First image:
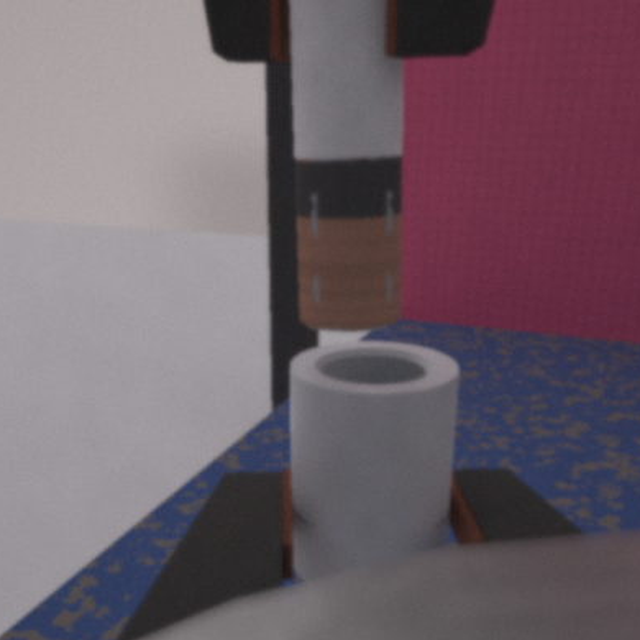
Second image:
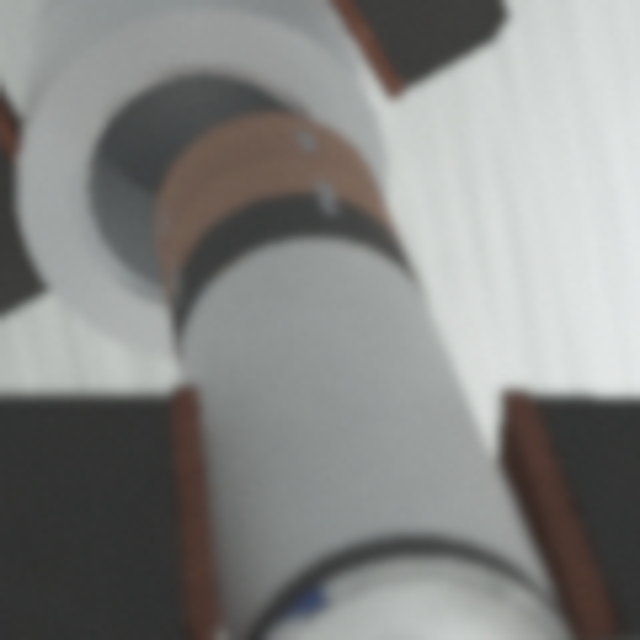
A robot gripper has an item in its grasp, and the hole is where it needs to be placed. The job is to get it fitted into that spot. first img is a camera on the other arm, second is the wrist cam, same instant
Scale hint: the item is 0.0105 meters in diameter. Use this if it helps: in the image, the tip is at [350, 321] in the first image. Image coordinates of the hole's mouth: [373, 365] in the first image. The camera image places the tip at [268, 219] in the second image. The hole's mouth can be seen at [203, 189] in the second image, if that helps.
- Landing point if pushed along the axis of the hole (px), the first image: [349, 361]
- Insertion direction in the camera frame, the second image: [-0.02, -0.33, 0.94]
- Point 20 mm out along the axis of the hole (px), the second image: [223, 347]

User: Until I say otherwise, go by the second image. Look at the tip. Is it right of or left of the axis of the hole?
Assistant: Right

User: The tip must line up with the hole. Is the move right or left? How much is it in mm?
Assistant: Left, 2.8 mm

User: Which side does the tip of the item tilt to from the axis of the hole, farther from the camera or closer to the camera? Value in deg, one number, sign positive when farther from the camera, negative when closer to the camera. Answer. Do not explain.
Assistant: -1.3
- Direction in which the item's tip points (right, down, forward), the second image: [-0.06, -0.35, 0.94]
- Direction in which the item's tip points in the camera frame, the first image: [0.04, 0.94, 0.33]
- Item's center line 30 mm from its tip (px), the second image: [354, 512]
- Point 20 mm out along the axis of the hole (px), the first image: [379, 167]

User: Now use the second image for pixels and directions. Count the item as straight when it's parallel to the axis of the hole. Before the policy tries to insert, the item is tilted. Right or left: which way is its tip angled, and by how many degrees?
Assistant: Left, 2.0 degrees

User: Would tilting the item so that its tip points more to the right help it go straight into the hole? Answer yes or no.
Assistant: yes
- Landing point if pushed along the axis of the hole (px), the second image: [263, 188]

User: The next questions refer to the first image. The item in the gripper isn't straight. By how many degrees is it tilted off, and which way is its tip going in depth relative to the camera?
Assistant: 1.8°, tip toward the camera

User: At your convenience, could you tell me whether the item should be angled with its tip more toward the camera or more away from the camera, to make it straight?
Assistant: Away
